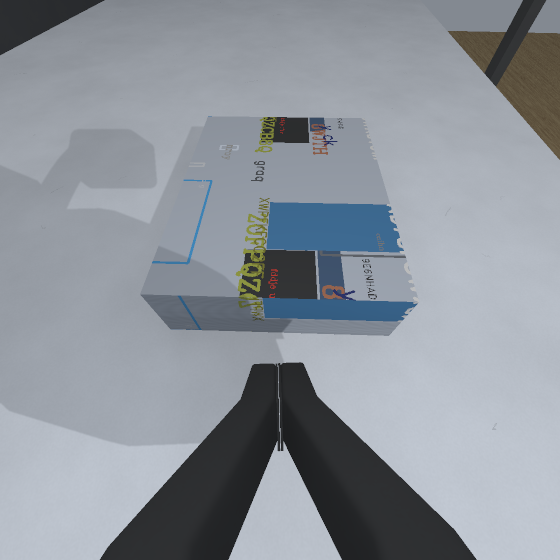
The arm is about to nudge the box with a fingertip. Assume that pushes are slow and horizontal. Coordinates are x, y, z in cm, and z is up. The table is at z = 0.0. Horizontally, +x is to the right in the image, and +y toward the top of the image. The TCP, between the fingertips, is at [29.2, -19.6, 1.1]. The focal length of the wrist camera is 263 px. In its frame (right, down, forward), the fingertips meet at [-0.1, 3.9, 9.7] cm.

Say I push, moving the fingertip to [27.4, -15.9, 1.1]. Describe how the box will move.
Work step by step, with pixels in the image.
The push goes from [278, 384] to [237, 296].
In the image, it goes mostly up.
The center of mass is at [282, 207]. Projected to the push's height, it's at [282, 214].
The push's line passes left of the center of mass.
Pushing up, left of the center of mass, turns it clockwise.
Answer: It slides, and turns clockwise by about 5° (seen from above).
